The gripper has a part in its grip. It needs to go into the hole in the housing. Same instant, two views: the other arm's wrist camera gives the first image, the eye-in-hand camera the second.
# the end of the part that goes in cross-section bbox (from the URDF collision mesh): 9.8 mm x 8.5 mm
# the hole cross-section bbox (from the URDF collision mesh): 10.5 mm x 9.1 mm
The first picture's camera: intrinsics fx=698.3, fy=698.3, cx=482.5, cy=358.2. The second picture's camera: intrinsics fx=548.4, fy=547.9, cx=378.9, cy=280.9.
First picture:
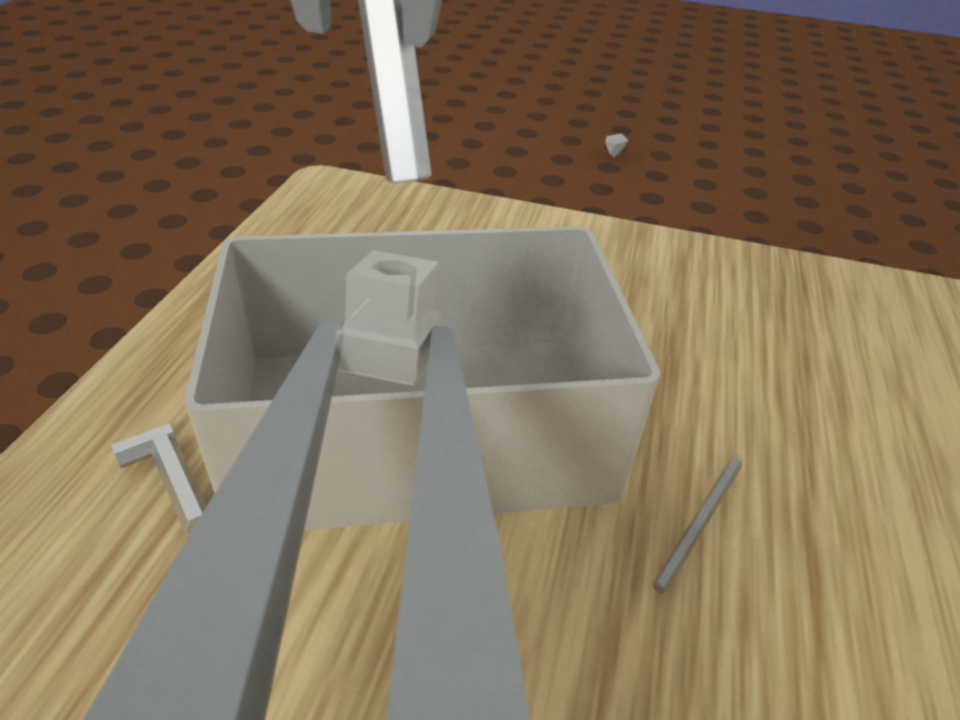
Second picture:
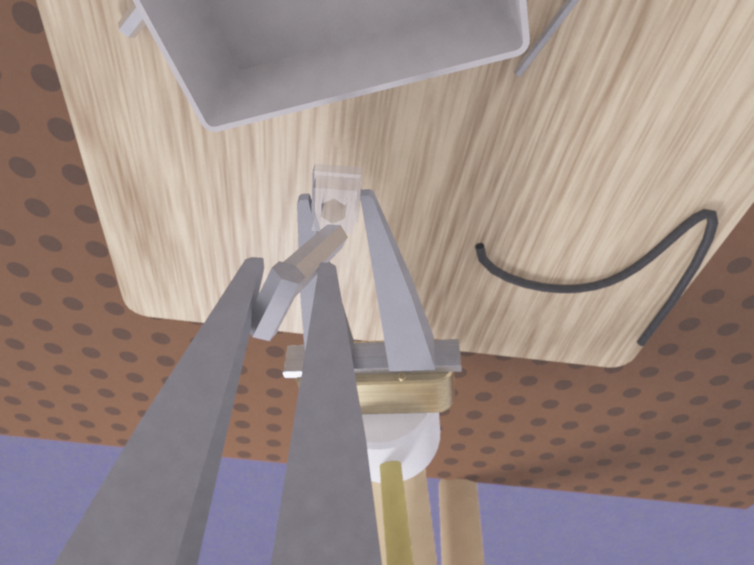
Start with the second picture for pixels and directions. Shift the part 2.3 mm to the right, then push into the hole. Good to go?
Not yet. That move goes the wrong way. Tilt the part's back end 15° to the right and 4° further from the camera, pivoting on its leading end. Roll it 23° anticlockwise, as seen from its back end. Move the part 2.3 mm to the left. Then slide it straight in.
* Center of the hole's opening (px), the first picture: (394, 267)
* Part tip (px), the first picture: (409, 180)
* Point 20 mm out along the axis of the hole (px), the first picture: (399, 179)
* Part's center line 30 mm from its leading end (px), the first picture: (386, 26)
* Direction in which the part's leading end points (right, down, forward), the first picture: [0.11, 0.94, 0.31]
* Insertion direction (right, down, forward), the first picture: [-0.11, 0.88, 0.45]
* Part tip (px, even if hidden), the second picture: (335, 235)
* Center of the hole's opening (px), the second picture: (333, 211)
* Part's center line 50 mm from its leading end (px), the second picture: (275, 292)
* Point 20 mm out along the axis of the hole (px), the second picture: (328, 233)
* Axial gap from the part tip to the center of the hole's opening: 20.2 mm
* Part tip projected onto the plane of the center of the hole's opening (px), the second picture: (339, 213)
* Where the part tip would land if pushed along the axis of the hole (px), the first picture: (403, 270)
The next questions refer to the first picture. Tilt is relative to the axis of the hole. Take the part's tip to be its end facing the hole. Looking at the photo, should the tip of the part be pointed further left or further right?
It should be pointed further left.
